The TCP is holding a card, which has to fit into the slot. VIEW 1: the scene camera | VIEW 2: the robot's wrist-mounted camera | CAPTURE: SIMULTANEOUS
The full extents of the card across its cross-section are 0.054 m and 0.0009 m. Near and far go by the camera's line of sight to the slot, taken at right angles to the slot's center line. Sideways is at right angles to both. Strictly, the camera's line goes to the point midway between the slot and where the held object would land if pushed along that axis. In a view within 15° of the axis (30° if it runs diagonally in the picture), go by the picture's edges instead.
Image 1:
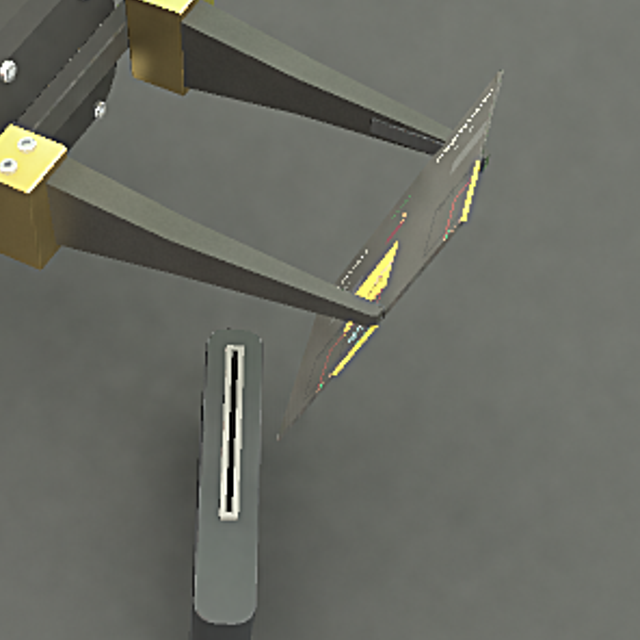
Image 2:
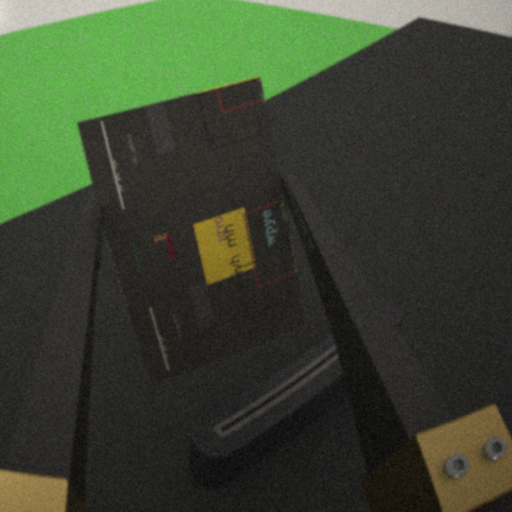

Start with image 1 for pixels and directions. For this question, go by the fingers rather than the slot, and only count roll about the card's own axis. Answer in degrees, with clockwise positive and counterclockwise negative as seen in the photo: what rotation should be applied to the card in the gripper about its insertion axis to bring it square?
+12°
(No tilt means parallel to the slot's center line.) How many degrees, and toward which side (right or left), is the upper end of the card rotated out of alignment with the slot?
22° to the right
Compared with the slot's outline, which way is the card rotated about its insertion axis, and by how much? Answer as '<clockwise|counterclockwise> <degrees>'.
clockwise 14
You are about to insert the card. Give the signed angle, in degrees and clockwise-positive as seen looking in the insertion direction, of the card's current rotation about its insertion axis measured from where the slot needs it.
+14°
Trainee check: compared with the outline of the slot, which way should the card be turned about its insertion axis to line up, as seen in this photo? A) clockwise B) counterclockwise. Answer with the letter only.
B
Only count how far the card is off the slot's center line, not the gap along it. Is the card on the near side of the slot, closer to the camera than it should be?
No
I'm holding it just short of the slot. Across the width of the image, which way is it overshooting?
To the right.
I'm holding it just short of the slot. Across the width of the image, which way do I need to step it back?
To the left.
